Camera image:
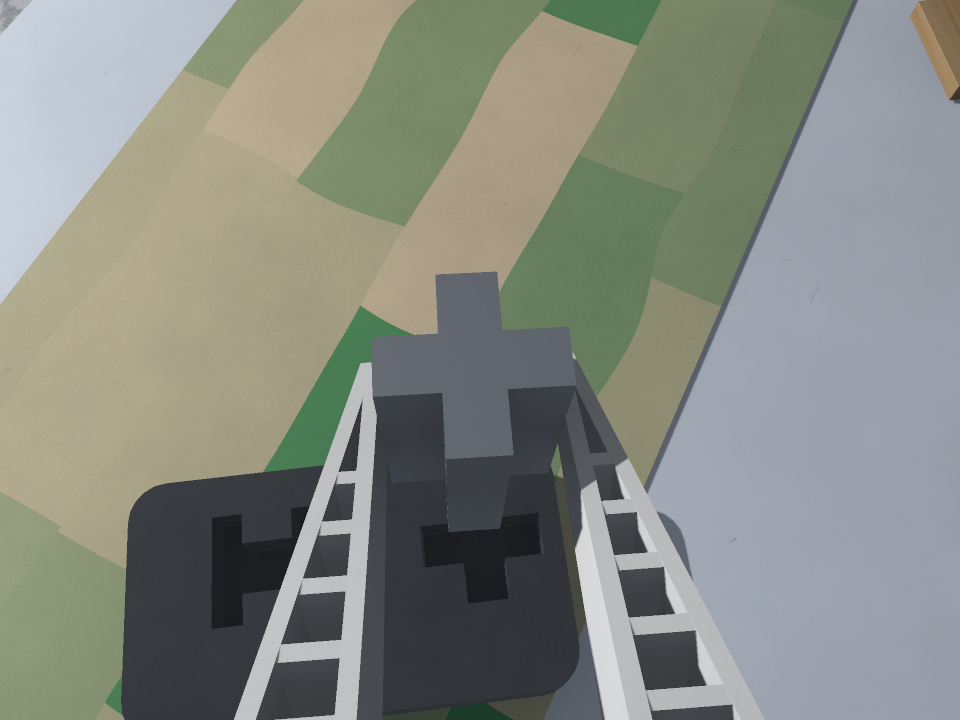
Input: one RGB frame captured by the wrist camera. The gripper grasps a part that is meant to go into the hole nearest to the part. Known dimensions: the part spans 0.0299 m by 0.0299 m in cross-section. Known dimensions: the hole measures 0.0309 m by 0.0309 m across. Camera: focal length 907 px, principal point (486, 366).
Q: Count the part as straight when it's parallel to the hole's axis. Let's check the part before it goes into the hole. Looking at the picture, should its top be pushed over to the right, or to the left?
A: Left
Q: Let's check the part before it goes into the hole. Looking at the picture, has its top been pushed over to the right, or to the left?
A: Right
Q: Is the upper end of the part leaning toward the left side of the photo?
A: No
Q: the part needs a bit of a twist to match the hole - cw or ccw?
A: ccw
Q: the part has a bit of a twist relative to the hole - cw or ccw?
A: cw
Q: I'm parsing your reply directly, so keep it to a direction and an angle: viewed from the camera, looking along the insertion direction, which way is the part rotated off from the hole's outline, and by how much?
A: clockwise 2°
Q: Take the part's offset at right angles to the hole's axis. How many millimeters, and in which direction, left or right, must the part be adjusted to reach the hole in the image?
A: 1.7 mm, right
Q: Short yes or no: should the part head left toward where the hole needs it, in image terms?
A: No
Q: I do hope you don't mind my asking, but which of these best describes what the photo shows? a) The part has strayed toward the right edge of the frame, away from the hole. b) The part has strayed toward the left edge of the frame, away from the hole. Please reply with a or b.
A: b
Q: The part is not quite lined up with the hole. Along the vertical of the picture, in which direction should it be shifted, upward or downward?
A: Downward
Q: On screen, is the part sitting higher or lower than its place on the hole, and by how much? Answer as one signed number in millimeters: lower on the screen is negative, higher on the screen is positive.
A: +2.8 mm
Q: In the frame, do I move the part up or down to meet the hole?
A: down
